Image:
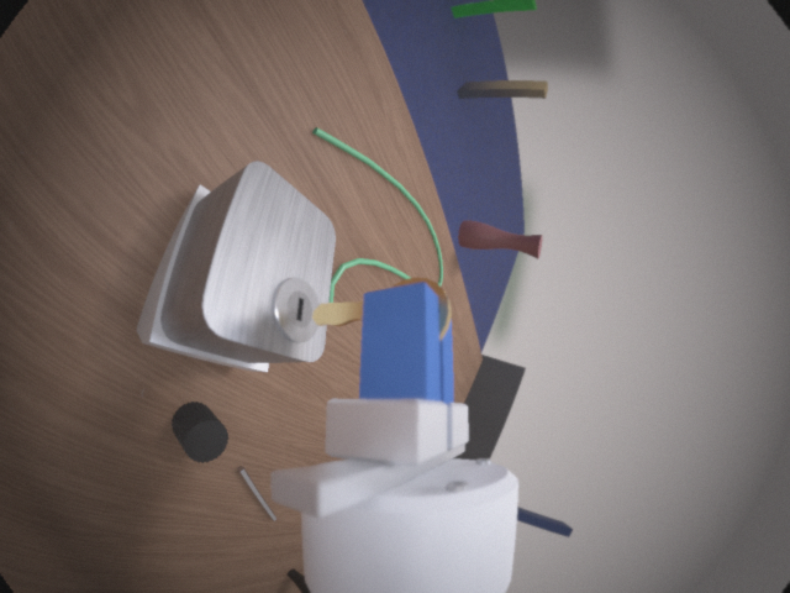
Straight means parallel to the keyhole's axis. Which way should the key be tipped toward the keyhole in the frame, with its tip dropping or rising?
dropping
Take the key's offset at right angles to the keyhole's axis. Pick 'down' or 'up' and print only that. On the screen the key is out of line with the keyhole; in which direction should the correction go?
up
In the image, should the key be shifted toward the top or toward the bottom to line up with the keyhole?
Toward the top
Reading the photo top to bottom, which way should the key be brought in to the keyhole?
Toward the top
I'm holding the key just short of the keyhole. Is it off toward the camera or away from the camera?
It's off toward the camera.
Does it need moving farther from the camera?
Yes.
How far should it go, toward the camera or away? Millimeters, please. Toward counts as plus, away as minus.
-1 mm
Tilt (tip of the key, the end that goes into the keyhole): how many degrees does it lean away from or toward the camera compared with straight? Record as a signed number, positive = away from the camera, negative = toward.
2°
